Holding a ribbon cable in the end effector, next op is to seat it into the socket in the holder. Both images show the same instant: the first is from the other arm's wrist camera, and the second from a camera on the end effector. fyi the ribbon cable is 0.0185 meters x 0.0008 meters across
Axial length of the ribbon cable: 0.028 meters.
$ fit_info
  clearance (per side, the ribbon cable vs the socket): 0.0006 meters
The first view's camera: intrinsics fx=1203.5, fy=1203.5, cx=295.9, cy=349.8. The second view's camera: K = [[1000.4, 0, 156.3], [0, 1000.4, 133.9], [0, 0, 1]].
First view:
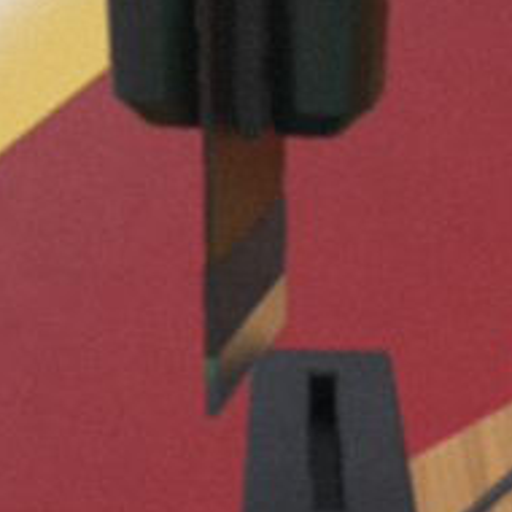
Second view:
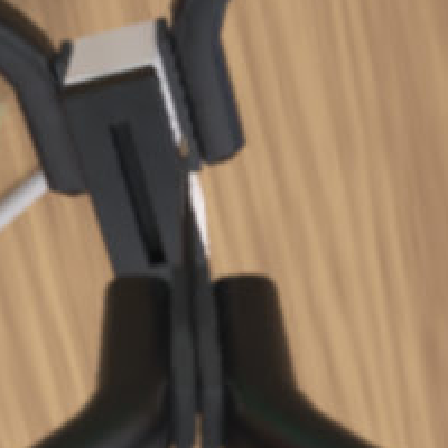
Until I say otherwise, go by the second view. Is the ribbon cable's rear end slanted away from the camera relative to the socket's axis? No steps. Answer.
yes
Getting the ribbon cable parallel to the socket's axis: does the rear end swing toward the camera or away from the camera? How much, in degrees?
4 degrees toward
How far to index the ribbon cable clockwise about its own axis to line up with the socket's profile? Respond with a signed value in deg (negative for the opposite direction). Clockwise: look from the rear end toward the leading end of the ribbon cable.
-14
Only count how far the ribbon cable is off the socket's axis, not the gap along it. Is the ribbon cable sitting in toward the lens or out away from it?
in
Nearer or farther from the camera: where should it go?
farther
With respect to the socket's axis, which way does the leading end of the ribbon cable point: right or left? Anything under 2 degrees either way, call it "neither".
neither
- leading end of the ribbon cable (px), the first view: (249, 363)
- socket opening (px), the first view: (325, 433)
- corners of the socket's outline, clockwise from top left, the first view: (308, 372), (334, 372), (345, 509), (313, 509)
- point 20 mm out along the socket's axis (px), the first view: (331, 170)
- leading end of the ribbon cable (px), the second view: (182, 208)
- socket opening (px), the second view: (138, 198)
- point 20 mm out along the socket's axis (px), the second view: (135, 285)
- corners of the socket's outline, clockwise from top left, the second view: (108, 127), (125, 123), (166, 264), (150, 267)
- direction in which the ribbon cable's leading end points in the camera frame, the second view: [-0.02, -0.46, 0.89]
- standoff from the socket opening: 0.58 cm
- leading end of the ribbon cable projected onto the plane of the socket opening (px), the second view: (181, 186)
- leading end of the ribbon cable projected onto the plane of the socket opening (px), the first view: (249, 435)
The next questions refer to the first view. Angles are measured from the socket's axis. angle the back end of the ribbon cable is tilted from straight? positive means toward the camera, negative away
-4°
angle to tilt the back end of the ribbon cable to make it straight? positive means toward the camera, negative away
+4°
